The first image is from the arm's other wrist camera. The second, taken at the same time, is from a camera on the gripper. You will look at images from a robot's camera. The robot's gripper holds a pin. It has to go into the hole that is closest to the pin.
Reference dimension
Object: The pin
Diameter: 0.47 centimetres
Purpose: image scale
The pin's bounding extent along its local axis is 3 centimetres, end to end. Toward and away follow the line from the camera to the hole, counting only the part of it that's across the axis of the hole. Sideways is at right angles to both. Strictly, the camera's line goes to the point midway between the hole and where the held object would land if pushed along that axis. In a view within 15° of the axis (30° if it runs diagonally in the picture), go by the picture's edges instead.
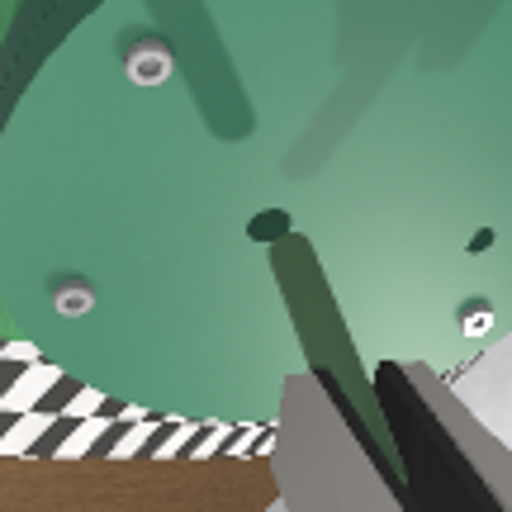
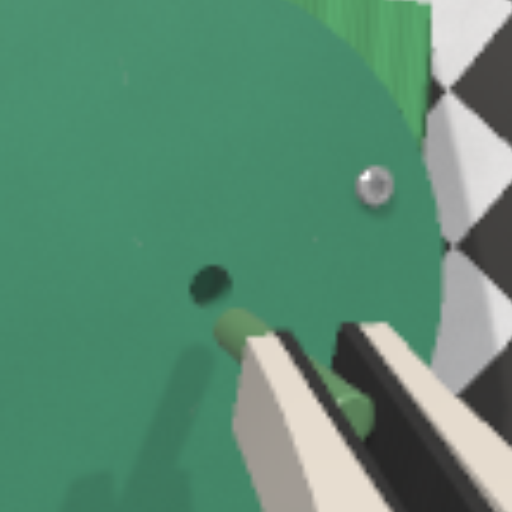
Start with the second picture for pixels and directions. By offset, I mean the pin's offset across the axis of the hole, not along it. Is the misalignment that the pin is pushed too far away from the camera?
Yes

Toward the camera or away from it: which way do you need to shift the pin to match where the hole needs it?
Toward
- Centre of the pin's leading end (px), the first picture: (288, 247)
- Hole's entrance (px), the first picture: (269, 225)
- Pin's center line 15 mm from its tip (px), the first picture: (332, 359)
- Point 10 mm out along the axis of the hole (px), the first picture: (290, 295)
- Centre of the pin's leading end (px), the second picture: (234, 328)
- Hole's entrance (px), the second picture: (211, 287)
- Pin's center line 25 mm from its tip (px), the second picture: (328, 404)
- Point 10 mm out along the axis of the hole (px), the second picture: (245, 304)
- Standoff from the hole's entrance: 7 mm
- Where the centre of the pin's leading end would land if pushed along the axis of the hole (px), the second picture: (212, 316)
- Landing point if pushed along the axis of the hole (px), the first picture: (273, 203)
